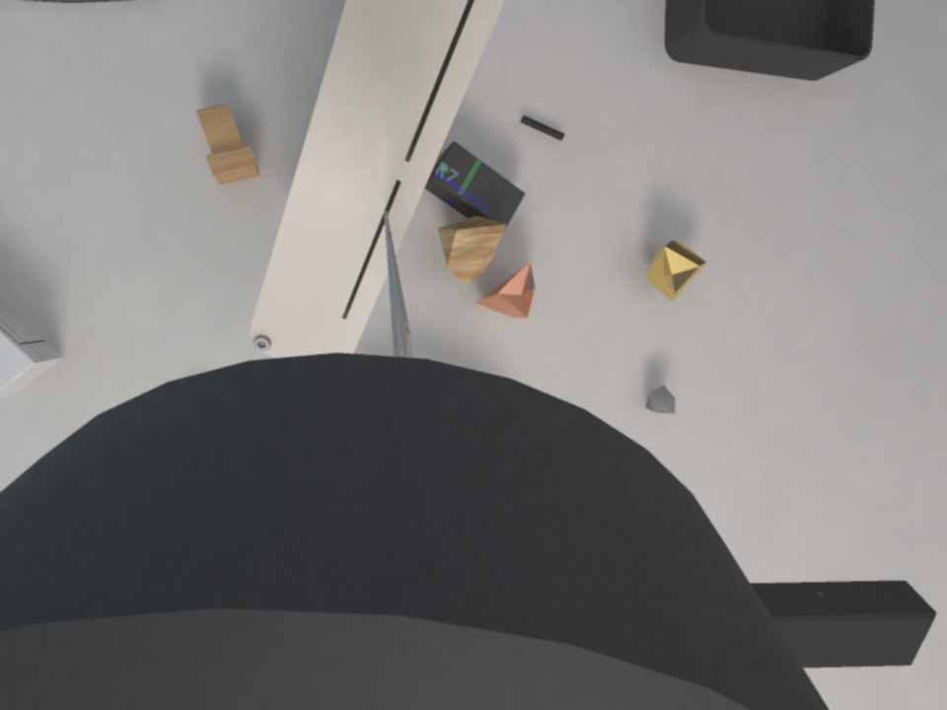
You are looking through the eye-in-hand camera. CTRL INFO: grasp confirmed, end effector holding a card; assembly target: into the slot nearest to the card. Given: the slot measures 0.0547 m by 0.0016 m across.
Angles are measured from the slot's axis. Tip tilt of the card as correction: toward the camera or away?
As correction, the tip should be tilted 7° toward the camera.
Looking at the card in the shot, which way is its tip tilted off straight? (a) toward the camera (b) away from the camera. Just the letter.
b
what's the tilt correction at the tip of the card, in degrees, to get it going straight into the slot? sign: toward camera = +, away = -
+7°
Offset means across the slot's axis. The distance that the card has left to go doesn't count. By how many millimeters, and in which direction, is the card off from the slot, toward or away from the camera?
7.6 mm away from the camera
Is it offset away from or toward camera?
Away
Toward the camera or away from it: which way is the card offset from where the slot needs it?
Away
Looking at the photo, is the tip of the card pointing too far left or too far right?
It's pointing too far left.
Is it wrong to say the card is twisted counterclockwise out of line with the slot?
No
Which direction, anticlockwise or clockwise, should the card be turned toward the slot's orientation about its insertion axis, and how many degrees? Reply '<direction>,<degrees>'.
clockwise,24
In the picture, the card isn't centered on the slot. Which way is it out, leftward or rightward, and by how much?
Rightward, 8.5 mm
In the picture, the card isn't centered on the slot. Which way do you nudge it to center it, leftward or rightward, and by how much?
Leftward, 8.5 mm
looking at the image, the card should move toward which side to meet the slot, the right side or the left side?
the left side
